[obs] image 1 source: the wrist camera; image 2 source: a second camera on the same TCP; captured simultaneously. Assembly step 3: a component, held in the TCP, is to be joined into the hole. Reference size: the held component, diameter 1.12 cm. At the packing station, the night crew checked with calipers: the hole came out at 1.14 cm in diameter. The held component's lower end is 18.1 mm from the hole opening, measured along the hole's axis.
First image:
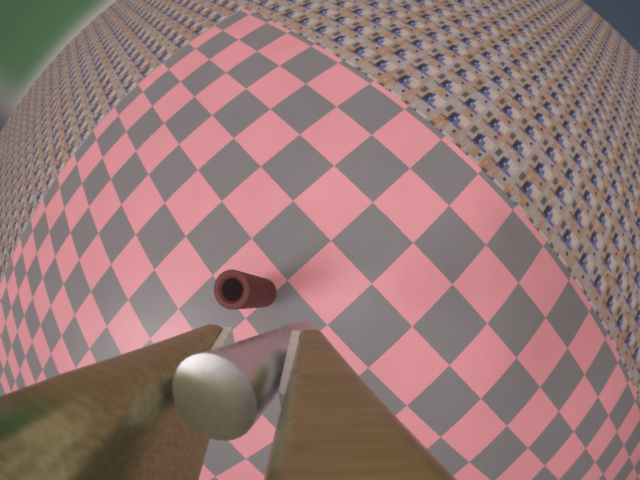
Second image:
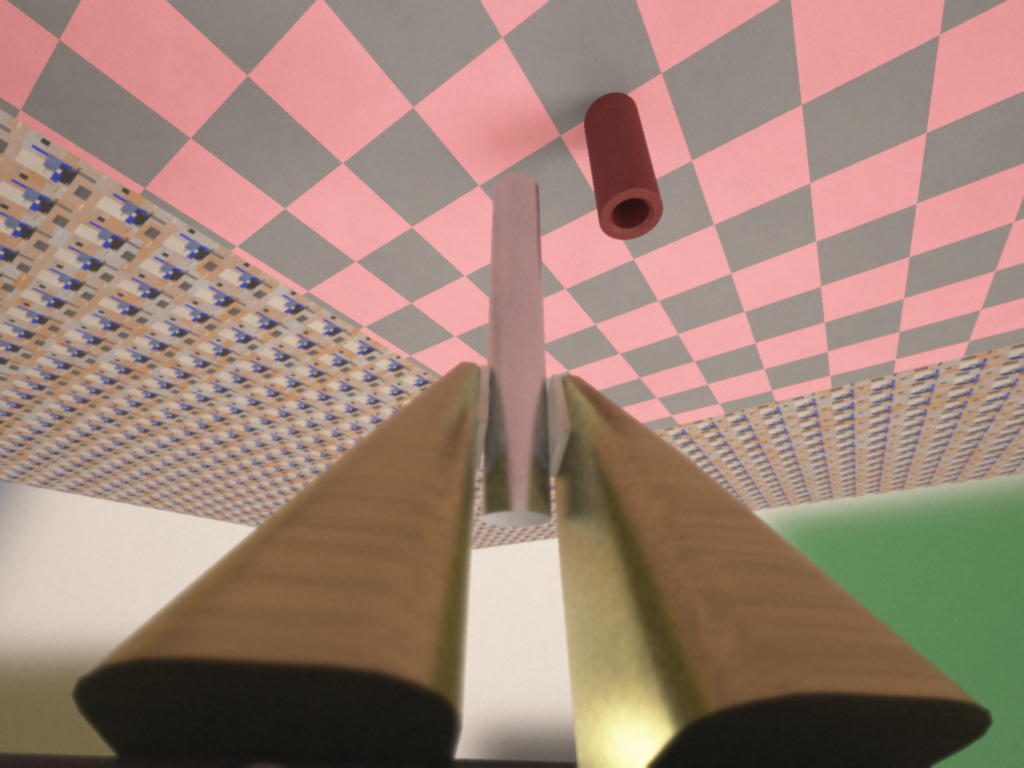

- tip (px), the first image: (304, 333)
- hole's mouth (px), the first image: (230, 289)
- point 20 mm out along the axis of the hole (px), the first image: (211, 287)
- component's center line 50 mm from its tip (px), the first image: (270, 358)
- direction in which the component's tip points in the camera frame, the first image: [0.05, 0.23, 0.97]
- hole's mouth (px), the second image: (630, 216)
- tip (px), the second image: (516, 193)
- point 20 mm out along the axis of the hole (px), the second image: (640, 265)
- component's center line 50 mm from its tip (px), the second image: (516, 371)
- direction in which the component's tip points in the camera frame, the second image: [0.00, -0.87, 0.48]
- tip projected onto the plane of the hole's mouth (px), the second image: (515, 147)
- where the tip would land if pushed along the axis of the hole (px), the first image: (310, 328)
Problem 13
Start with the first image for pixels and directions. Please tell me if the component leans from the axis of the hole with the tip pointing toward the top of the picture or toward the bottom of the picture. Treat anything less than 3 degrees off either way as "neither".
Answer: neither
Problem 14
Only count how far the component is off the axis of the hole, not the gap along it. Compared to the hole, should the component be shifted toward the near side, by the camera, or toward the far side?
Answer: Toward the far side, 36 mm.
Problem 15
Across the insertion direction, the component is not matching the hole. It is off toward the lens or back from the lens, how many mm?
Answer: Toward the lens, 36 mm.
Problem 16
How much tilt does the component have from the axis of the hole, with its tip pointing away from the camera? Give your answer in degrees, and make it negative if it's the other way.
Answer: 1
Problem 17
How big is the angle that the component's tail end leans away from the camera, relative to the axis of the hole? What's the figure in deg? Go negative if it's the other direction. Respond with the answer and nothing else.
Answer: -1
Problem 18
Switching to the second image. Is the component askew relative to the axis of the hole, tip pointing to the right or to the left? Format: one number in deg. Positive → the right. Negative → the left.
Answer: 1
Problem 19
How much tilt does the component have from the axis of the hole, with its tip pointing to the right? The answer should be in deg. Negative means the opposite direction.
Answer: 1
